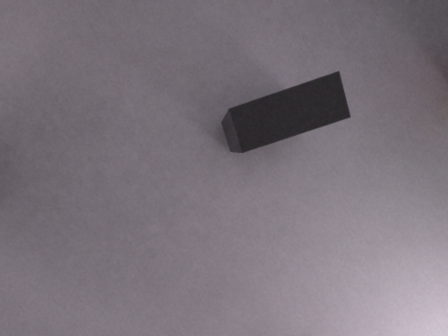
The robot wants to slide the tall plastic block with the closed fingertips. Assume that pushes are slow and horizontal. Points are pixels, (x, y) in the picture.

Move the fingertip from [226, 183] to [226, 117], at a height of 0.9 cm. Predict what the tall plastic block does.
It slides, and turns clockwise by about 40° (seen from above).
